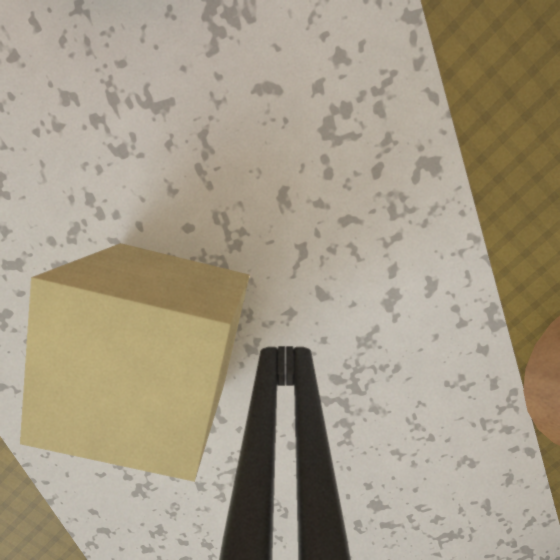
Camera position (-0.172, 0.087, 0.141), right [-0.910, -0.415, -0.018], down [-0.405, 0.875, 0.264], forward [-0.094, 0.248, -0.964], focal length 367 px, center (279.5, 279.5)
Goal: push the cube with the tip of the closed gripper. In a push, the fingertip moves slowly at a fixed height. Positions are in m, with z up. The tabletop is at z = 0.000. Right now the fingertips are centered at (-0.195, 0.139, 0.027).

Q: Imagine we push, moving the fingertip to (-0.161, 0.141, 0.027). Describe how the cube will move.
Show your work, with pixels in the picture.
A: The push goes from (285, 351) to (189, 316).
In the picture, it goes mostly left.
The center of mass is at (152, 346).
The push's line passes above the center of mass.
Pushing left, above the center of mass, turns it counterclockwise.
Answer: It slides, and turns counterclockwise by about 20° (seen from above).

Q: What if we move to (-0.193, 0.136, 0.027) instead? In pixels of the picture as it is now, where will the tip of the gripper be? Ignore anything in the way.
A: (283, 341)

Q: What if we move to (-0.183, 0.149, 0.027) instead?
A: (242, 362)

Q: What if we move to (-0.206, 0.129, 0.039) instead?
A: (332, 353)

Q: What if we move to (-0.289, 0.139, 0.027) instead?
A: (518, 450)
